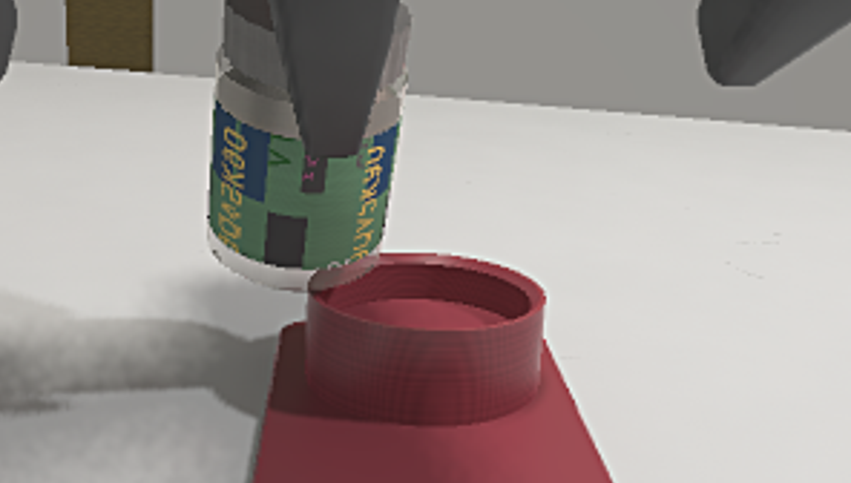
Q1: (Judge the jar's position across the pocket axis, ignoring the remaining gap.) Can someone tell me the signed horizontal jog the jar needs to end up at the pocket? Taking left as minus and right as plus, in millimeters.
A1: +33.1 mm
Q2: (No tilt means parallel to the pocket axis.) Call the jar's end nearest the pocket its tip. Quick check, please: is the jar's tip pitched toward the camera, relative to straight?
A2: No
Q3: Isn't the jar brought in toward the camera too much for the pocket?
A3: No
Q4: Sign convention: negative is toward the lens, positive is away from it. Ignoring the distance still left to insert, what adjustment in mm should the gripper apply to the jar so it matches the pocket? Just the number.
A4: -10.0
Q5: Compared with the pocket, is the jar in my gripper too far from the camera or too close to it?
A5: It's too far from the camera.
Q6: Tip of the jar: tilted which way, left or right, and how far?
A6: 5.1° to the left
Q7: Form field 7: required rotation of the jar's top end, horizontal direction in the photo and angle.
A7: Left, 5.1°
